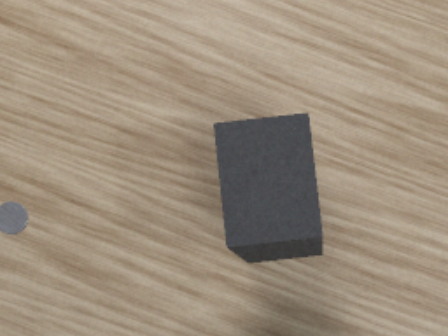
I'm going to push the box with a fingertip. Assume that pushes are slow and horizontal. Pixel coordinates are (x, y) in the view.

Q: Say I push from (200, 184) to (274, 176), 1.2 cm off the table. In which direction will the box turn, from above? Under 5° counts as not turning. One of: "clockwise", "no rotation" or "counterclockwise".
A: clockwise
